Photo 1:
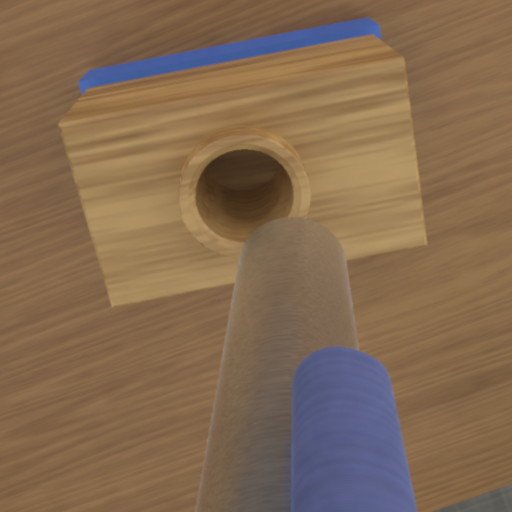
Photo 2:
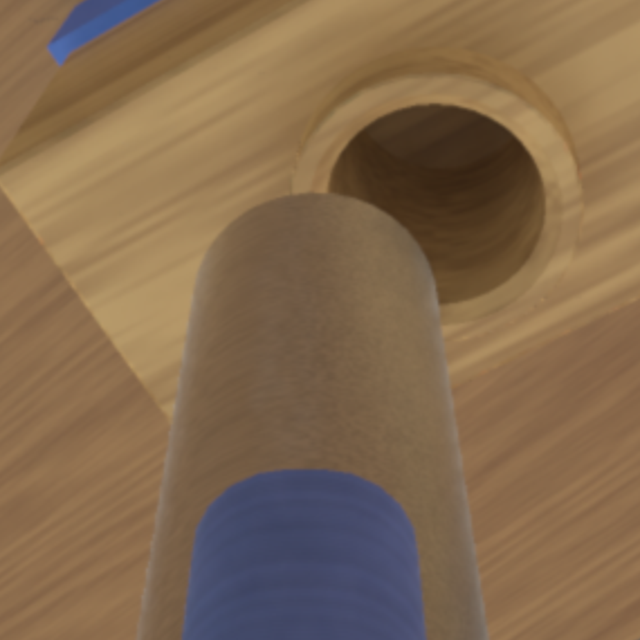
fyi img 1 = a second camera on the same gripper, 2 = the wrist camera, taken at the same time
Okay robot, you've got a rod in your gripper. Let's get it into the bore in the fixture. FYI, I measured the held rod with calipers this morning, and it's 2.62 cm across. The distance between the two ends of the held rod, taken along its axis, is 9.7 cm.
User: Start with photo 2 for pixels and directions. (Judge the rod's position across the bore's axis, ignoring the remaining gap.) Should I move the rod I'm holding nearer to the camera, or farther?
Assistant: I should move it farther.
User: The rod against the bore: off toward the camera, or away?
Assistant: toward the camera
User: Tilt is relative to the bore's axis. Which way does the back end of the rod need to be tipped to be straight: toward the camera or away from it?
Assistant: The back end needs to be tipped away from the camera.
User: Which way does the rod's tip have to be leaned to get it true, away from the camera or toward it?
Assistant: Toward
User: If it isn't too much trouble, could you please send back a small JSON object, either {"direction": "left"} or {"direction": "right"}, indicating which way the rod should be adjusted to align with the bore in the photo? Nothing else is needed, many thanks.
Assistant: {"direction": "right"}
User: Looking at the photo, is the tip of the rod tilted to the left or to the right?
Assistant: To the left.
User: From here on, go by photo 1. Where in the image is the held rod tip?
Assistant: (292, 267)
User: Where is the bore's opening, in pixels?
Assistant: (244, 199)
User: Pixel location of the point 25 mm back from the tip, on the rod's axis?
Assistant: (291, 317)
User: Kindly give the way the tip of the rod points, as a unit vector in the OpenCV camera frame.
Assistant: [0.00, -0.35, 0.94]
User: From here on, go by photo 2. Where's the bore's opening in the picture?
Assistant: (434, 213)
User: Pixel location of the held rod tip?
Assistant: (314, 306)
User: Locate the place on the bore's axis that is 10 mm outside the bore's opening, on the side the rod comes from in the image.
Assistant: (433, 247)
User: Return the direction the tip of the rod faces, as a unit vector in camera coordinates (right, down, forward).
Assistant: [0.00, -0.35, 0.94]
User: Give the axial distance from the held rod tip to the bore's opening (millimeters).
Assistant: 31
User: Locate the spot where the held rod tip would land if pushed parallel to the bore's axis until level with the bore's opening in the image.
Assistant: (335, 191)
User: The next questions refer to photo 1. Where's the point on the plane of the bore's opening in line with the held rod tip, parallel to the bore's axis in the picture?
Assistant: (283, 220)
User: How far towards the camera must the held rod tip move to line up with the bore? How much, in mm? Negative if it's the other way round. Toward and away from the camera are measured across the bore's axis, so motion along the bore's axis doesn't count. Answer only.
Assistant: 8
